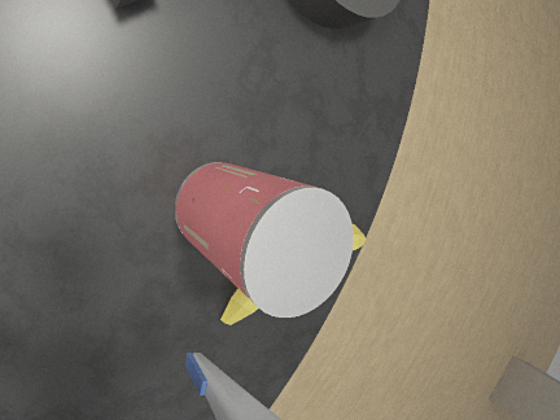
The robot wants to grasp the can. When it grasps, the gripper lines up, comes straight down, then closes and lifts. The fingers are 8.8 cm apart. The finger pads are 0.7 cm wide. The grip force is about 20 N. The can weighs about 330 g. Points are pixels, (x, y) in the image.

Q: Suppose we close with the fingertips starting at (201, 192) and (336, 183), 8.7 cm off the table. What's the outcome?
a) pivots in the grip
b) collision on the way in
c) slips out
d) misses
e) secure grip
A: c
